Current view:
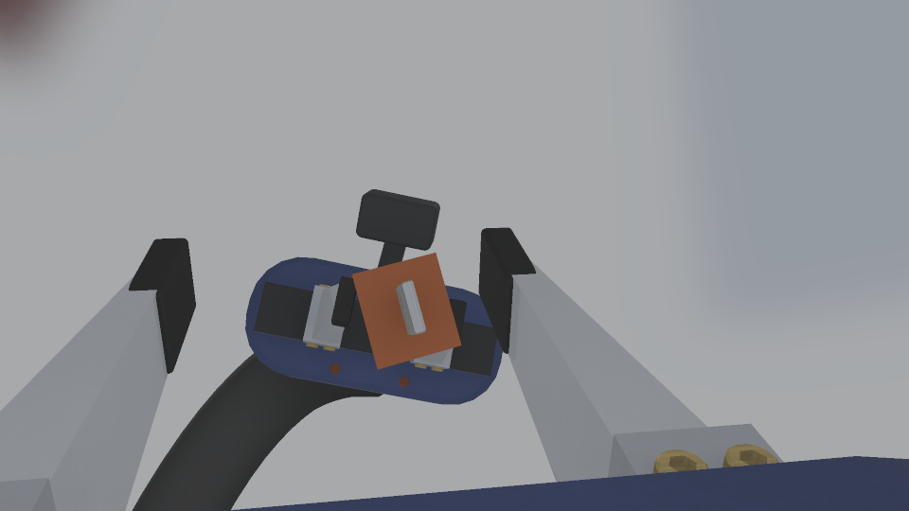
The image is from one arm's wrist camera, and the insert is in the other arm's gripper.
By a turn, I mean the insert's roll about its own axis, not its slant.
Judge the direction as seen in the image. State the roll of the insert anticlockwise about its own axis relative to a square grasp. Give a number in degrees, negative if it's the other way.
27
